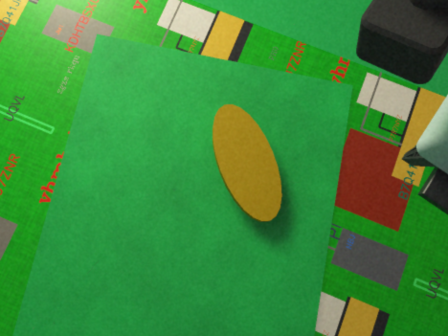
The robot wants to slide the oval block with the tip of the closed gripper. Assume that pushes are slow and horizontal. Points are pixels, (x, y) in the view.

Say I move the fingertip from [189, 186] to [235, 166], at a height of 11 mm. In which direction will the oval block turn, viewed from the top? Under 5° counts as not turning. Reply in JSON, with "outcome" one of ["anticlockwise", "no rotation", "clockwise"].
{"outcome": "no rotation"}
